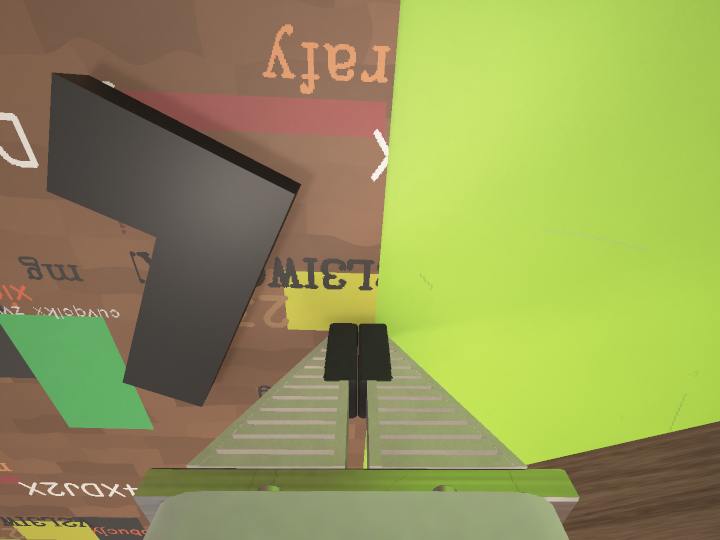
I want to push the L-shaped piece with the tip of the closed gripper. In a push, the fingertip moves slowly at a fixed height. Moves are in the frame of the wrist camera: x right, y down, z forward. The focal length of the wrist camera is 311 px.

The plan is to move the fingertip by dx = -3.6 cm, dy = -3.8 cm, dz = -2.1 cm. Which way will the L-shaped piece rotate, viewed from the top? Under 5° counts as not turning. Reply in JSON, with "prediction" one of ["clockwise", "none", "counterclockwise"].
{"prediction": "counterclockwise"}
